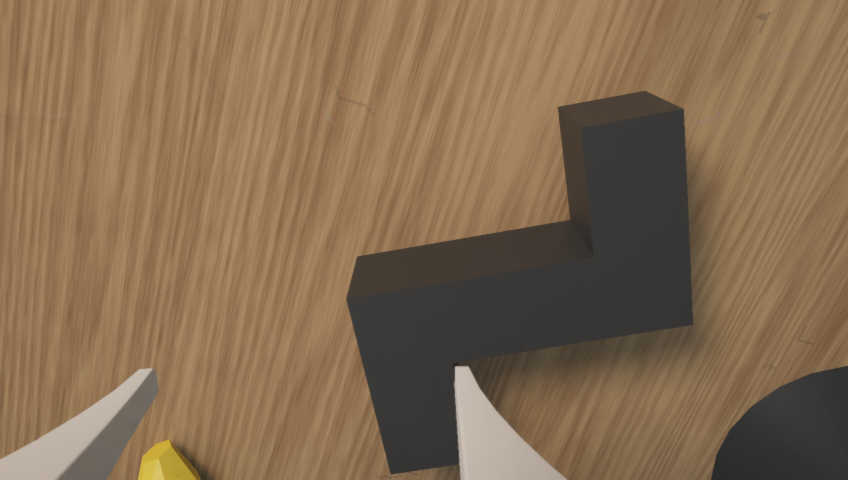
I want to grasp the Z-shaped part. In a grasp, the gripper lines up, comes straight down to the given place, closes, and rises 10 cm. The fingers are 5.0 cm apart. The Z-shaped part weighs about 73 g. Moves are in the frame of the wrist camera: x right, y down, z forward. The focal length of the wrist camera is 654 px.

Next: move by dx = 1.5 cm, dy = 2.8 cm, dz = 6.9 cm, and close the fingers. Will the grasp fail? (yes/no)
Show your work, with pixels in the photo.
Open fingertips: (314, 429) and (497, 428)
Their height above the table: 1.7 cm
Way in: clear.
The fingers overlap it by 0.9 cm from their tips.
Width at the pads: 2.2 cm
Once gripped, the pads press on it about 5° from head-on.
Weight: about 73 g
Center of mass: (514, 288), 4.6 cm horizontally from the middle of where it's gripped
The pads can hold that.
Answer: no
